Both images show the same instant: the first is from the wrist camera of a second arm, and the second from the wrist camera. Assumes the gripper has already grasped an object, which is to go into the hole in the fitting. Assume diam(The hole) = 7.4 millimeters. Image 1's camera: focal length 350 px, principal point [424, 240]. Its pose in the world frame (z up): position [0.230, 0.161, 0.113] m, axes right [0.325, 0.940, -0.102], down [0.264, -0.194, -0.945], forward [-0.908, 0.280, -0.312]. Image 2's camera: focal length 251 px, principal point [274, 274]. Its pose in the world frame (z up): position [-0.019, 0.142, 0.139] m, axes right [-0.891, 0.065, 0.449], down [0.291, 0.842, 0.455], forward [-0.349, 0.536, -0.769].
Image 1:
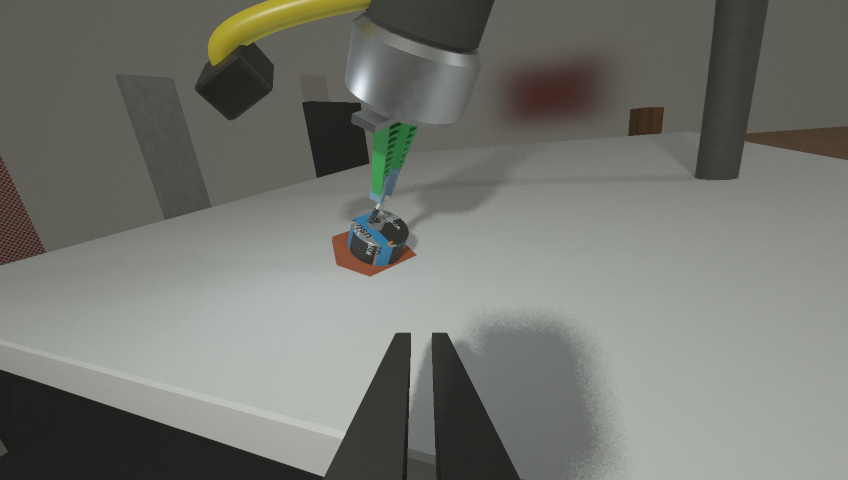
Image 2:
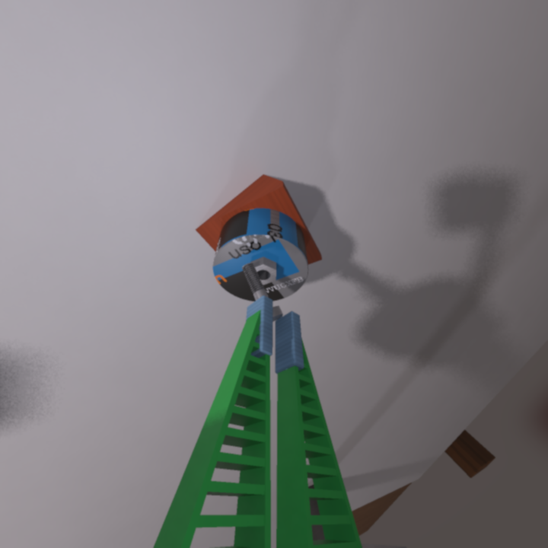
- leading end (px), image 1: [369, 223]
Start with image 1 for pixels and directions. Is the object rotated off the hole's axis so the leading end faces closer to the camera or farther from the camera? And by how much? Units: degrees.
closer, 32°
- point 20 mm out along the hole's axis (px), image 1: [381, 201]
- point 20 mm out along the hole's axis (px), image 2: [261, 307]
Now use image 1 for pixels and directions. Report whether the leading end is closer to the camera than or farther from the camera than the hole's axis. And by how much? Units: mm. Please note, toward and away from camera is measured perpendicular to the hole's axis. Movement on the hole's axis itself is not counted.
closer, 9.3 mm
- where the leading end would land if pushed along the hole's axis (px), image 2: [247, 263]
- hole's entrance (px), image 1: [376, 220]
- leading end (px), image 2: [247, 265]
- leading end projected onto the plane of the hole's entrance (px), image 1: [368, 225]
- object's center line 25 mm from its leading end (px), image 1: [383, 197]
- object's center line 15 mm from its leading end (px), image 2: [260, 293]
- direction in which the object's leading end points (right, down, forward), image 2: [-0.41, -0.87, 0.28]
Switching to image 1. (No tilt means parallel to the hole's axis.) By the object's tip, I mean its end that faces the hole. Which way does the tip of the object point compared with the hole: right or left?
Left
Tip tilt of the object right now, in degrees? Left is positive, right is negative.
+15°
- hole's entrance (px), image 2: [263, 275]
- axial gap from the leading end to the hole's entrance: 1.7 mm
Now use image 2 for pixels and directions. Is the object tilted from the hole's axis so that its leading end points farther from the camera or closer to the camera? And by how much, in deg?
closer, 24°
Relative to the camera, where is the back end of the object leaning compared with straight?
Away from the camera
